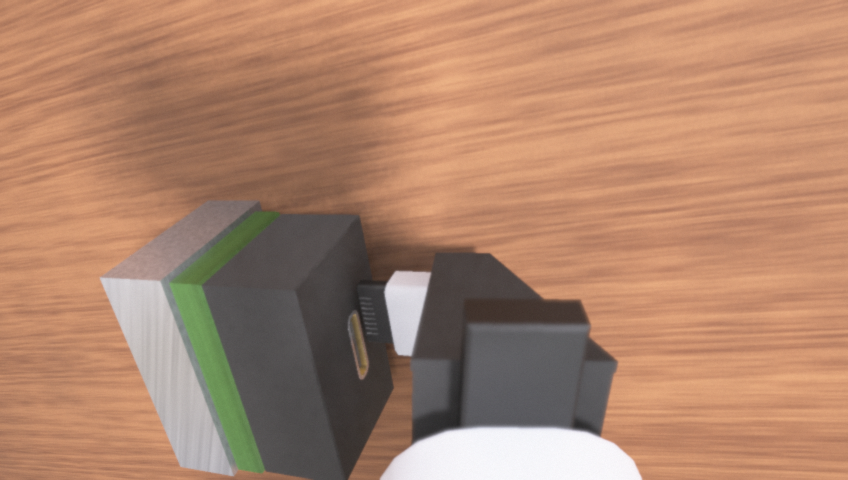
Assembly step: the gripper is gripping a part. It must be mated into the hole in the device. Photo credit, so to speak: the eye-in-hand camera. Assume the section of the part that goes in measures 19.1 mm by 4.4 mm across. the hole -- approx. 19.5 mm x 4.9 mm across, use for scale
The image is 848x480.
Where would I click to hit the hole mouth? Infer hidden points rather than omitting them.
(358, 345)

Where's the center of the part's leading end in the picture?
(364, 311)

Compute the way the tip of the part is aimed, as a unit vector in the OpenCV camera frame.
[-0.94, -0.02, 0.34]

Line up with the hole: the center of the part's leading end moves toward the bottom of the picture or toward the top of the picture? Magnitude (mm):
down, 10 mm

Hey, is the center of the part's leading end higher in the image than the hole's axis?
yes

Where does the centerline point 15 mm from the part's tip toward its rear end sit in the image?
(415, 314)

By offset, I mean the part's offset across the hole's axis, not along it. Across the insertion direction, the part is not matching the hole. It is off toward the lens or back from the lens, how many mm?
Toward the lens, 2 mm.

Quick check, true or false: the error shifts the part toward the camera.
True

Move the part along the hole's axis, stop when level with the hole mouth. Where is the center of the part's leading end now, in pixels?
(358, 310)

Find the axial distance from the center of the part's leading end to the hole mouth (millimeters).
2 mm
